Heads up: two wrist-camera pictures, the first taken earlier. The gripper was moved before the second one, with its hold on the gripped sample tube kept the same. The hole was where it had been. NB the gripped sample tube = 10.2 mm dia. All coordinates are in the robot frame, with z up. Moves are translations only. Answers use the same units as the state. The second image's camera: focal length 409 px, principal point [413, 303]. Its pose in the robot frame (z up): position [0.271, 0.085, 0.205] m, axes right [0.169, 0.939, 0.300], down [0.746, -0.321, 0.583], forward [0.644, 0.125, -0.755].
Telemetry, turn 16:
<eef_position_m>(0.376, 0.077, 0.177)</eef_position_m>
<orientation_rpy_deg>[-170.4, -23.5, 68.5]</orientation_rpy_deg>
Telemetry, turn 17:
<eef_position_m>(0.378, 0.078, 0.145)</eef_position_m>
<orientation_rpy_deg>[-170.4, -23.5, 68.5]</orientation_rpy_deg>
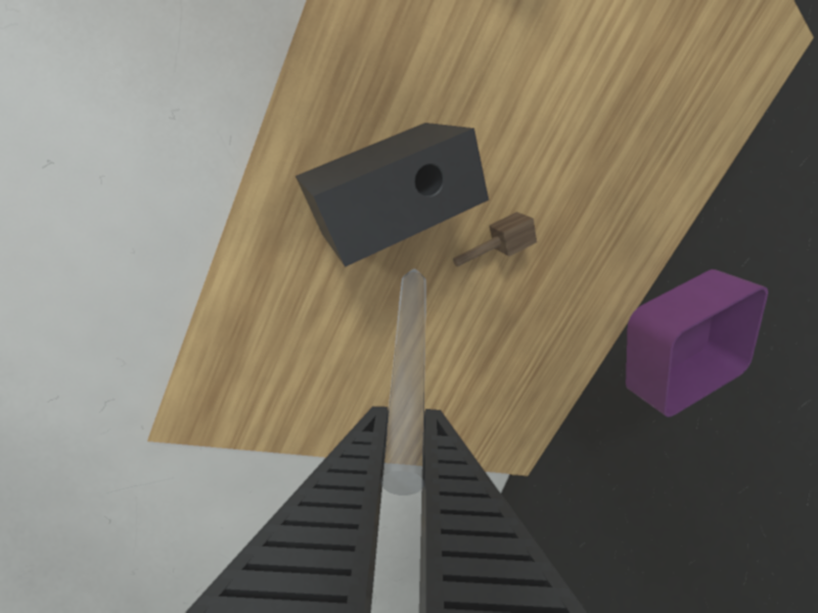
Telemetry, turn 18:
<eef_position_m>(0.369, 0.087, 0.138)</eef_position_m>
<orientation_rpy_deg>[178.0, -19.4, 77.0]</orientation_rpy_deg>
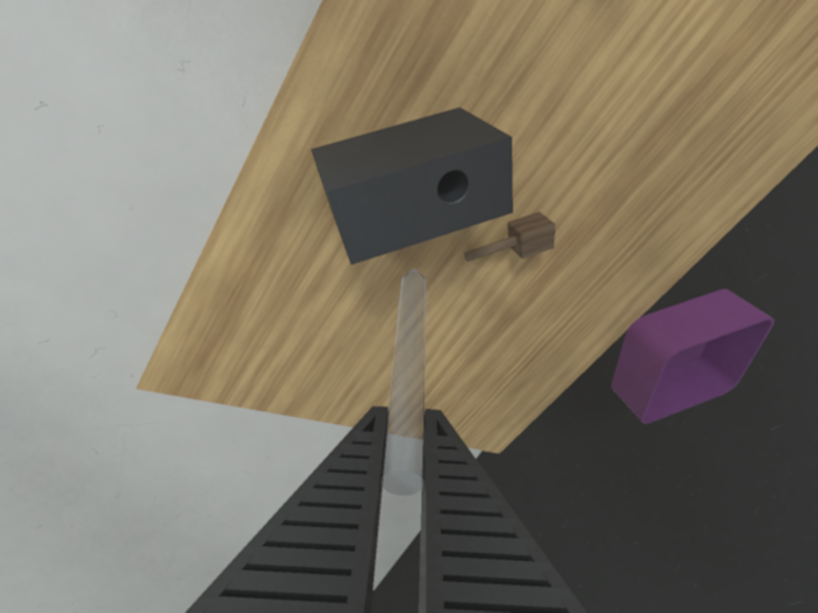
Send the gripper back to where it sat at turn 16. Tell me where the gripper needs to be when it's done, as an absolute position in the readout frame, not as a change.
(0.376, 0.077, 0.177)
